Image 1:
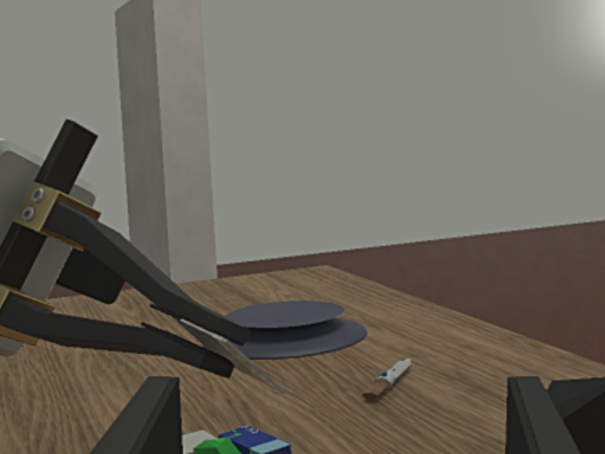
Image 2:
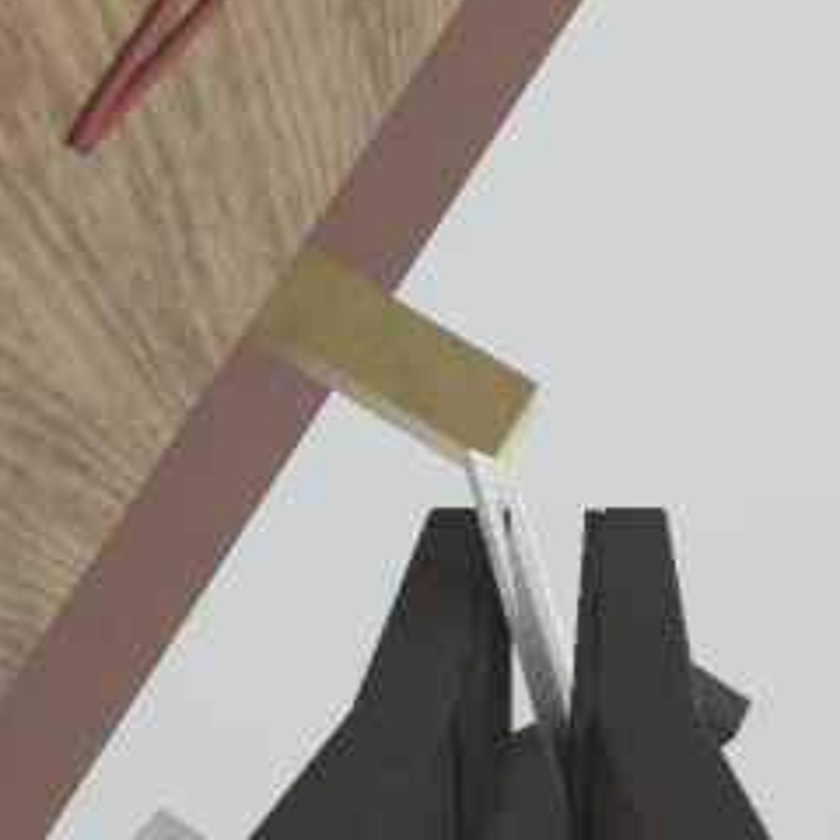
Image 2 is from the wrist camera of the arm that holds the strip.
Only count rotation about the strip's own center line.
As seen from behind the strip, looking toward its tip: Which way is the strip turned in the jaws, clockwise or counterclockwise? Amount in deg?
17° counterclockwise
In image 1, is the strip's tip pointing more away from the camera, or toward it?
Toward
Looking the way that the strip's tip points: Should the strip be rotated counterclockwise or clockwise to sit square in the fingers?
Clockwise
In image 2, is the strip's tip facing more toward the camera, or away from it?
Away
